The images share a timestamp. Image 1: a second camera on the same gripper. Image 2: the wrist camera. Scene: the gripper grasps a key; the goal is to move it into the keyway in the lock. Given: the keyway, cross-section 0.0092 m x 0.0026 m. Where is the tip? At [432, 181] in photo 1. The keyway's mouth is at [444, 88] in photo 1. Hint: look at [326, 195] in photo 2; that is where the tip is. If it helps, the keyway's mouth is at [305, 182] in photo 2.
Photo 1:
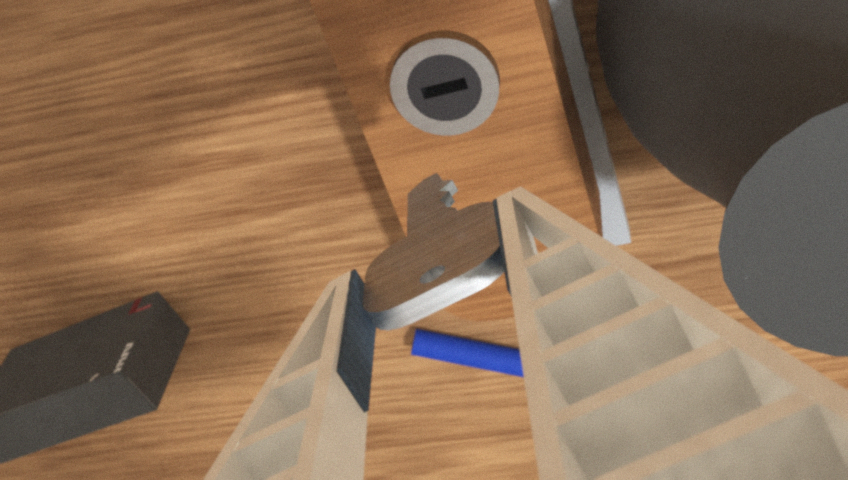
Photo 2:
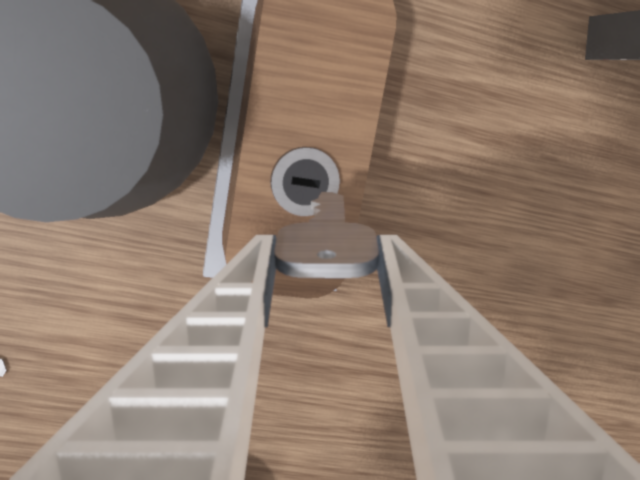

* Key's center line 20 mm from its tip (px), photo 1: [434, 225]
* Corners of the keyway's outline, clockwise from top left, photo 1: [420, 88], [464, 77], [468, 88], [424, 99]
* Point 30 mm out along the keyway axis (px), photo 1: [430, 172]
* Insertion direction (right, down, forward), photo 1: [0.10, -0.60, 0.79]
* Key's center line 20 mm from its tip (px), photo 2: [326, 224]
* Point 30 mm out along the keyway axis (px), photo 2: [325, 201]
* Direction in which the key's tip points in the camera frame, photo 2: [0.01, -0.40, 0.91]
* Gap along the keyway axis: 30.5 mm
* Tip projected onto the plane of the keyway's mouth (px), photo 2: [306, 177]
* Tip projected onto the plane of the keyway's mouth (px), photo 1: [446, 95]
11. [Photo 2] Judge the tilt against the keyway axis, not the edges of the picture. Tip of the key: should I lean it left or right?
Left.
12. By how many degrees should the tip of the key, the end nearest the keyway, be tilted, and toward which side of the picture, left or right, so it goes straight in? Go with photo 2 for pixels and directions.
11.6° to the left
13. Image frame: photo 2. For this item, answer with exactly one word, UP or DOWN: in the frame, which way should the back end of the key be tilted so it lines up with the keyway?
UP
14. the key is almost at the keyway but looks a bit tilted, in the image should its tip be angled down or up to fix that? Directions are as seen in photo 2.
its tip should be angled down.
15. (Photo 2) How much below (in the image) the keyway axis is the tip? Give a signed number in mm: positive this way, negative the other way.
-1.6
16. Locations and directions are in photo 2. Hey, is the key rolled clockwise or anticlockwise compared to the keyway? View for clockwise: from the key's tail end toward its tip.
Anticlockwise
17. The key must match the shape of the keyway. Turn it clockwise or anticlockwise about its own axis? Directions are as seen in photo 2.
Clockwise
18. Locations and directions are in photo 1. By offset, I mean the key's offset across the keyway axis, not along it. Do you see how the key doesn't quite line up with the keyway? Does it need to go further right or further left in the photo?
It needs to go further left.
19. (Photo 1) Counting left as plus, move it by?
0.6 mm
